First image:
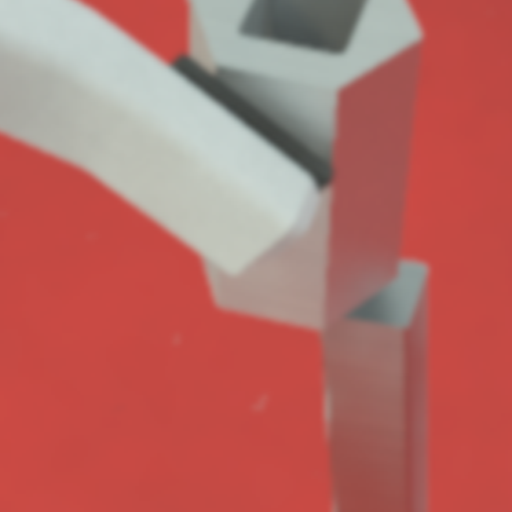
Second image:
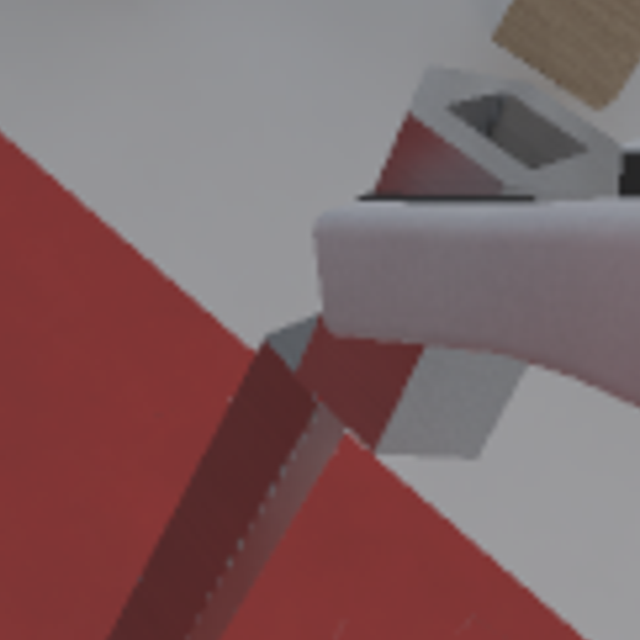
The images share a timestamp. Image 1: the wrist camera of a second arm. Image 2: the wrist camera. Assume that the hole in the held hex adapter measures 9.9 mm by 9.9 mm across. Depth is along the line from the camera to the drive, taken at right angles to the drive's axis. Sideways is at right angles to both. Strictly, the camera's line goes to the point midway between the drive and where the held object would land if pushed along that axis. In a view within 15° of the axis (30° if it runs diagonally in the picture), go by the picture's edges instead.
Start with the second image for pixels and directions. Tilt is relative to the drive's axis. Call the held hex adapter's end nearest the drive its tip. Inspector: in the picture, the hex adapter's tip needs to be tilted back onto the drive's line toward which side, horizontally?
Left
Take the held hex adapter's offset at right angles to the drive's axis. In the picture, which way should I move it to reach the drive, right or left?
left
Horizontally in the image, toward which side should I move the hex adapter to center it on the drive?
The left.
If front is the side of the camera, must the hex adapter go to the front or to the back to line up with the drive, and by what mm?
To the back, 2.6 mm.
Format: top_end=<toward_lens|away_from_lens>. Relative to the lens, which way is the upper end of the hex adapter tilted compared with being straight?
top_end=away_from_lens
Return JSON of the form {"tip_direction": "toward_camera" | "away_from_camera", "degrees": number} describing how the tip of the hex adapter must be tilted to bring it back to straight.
{"tip_direction": "away_from_camera", "degrees": 1.9}
